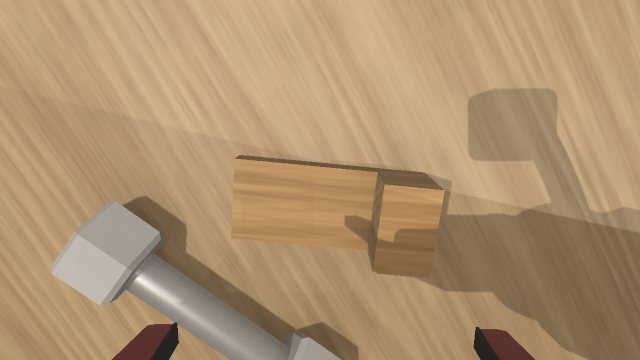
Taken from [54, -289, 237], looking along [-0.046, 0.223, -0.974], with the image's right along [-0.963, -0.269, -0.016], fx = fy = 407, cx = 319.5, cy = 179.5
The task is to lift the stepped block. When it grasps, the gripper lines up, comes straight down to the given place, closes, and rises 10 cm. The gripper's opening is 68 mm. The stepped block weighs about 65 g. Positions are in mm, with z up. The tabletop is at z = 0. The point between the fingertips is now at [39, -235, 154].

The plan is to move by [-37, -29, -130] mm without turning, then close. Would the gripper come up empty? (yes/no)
yes
